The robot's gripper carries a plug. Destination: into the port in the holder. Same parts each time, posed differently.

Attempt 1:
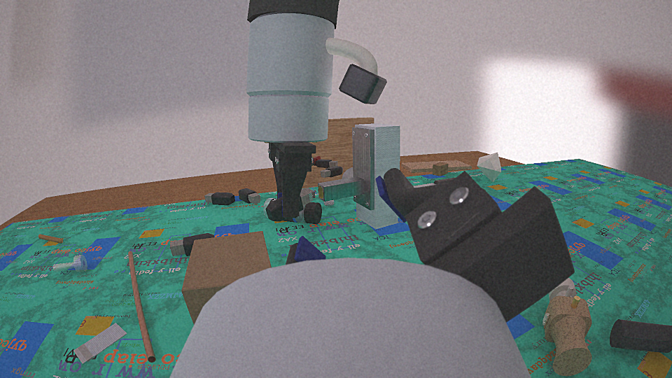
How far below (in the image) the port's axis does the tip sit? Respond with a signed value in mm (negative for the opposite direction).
1
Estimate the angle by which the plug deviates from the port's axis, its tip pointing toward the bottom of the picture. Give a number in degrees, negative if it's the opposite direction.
-13
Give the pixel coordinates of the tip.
(309, 195)
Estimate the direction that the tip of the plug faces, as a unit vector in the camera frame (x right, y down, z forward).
[0.73, -0.37, 0.58]

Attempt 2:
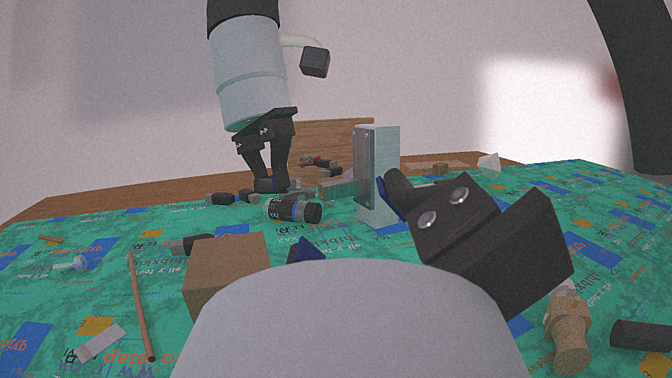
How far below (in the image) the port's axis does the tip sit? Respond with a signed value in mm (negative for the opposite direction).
-11
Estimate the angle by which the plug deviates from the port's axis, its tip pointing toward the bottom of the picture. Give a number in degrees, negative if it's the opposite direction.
8
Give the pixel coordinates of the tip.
(301, 183)
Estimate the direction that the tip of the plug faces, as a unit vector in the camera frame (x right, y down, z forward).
[1.00, -0.03, -0.01]

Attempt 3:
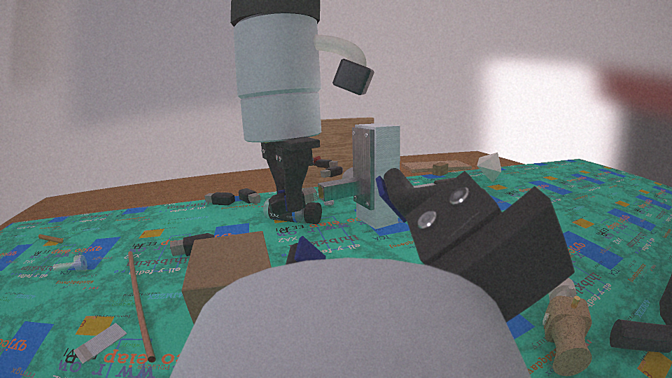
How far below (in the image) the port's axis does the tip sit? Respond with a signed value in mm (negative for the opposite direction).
1
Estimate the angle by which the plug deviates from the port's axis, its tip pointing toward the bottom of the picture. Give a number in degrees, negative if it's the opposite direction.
-5
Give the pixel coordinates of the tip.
(315, 194)
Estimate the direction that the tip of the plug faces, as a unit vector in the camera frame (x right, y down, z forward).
[0.89, -0.25, 0.38]

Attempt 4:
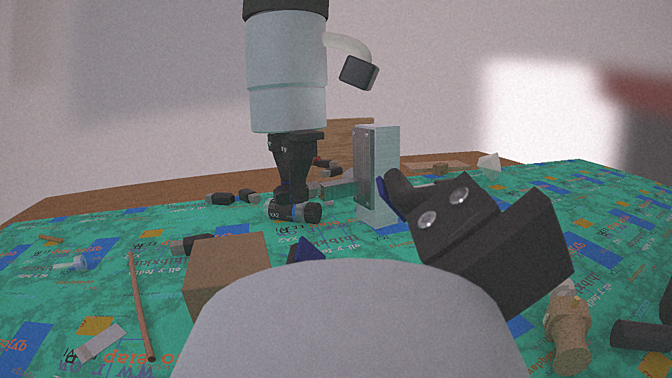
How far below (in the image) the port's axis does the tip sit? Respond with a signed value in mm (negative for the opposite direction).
-4
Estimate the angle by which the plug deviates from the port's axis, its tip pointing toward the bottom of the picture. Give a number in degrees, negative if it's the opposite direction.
0
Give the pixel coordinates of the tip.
(319, 188)
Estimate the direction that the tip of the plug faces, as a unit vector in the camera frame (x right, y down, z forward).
[0.90, -0.17, 0.40]

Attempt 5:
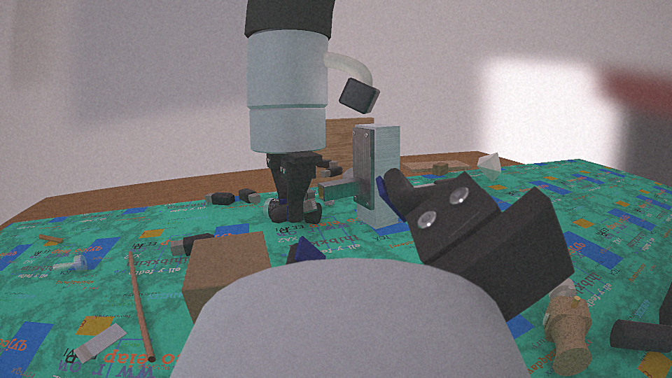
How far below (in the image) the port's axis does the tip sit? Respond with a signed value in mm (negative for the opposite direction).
11
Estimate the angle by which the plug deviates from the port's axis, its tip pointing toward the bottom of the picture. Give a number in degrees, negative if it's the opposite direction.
-5
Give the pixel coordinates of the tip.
(315, 204)
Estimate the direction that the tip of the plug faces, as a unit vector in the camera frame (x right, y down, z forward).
[0.95, -0.26, 0.15]

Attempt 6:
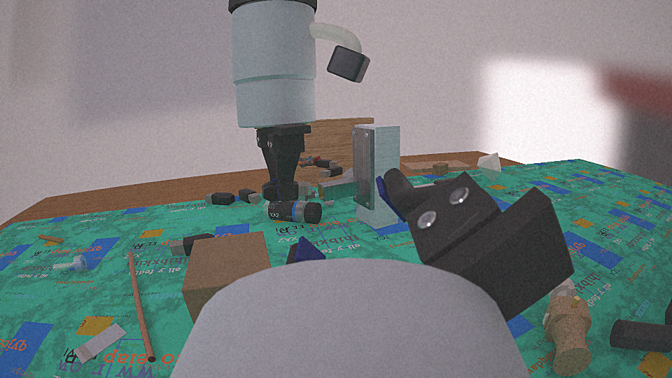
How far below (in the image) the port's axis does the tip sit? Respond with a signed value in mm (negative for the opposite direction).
-5
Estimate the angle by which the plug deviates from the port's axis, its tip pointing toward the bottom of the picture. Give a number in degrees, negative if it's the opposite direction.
6
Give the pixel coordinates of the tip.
(310, 188)
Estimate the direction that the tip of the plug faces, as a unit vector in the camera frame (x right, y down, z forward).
[0.92, -0.06, 0.40]

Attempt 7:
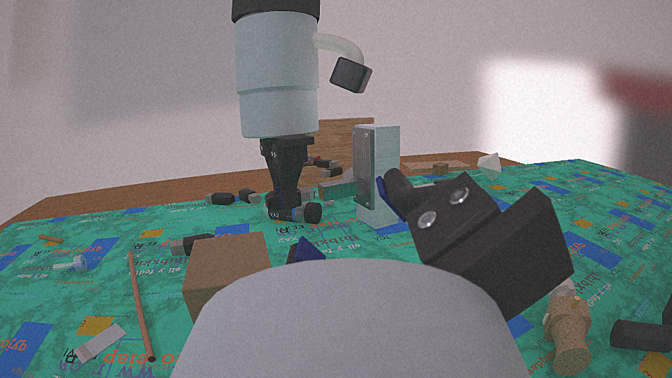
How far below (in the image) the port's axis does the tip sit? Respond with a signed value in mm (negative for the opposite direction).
0
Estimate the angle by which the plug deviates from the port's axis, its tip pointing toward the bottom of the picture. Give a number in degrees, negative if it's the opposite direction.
0
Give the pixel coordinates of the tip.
(311, 194)
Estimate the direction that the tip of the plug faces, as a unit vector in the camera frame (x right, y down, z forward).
[0.89, -0.16, 0.42]

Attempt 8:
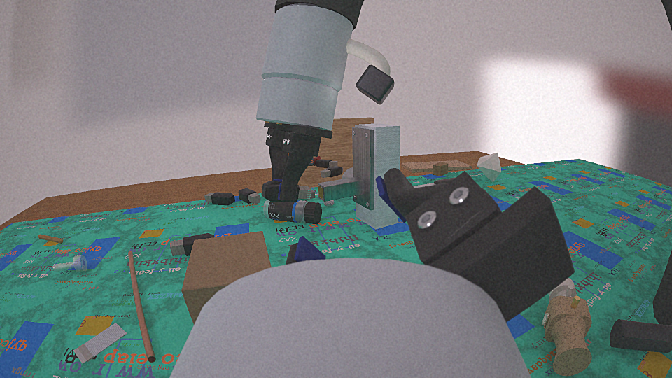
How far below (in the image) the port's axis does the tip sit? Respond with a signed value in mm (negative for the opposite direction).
-1
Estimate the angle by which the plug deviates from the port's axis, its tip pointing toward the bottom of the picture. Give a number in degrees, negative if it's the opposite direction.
12
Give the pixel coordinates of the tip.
(308, 193)
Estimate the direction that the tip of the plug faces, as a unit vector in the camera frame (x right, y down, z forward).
[0.84, 0.06, 0.54]
